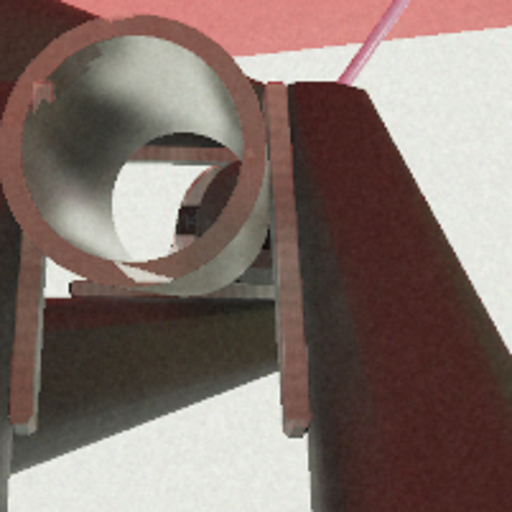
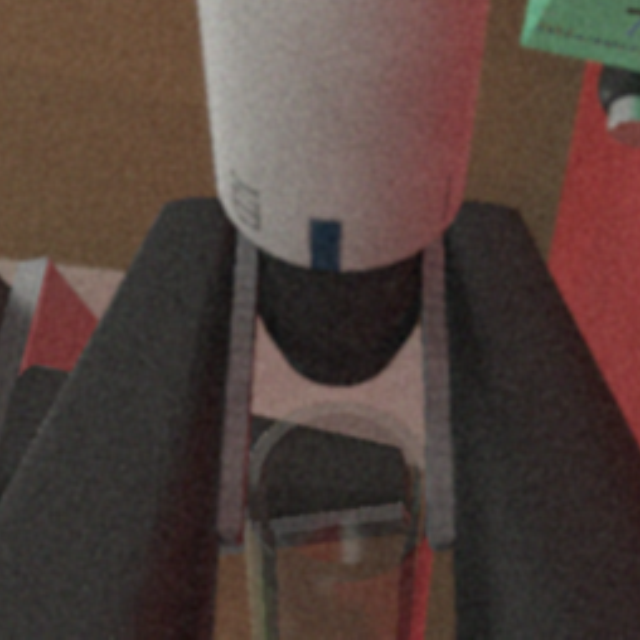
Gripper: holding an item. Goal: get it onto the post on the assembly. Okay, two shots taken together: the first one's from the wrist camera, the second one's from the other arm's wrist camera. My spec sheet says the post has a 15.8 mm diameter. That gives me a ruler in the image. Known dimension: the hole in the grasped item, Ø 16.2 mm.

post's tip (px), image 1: [265, 216]
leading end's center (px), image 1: [183, 204]
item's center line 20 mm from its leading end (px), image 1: [167, 186]
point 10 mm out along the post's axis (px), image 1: [272, 209]
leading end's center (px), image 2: [340, 484]
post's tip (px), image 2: [338, 332]
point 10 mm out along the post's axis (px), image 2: [338, 385]
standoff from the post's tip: 11.2 mm
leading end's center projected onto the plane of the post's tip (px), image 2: [341, 427]
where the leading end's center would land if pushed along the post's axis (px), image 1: [181, 212]

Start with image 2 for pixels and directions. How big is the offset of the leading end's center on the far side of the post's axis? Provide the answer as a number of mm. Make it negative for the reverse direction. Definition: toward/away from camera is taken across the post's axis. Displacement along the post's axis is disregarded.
-10.1

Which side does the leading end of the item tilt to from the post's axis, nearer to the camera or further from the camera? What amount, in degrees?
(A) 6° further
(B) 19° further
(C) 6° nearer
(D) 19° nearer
A

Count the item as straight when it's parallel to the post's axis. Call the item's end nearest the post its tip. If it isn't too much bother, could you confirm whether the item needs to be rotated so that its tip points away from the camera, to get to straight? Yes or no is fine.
No

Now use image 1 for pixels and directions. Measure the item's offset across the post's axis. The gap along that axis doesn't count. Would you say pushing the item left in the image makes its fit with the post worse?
Yes

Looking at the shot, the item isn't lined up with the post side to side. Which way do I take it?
Right
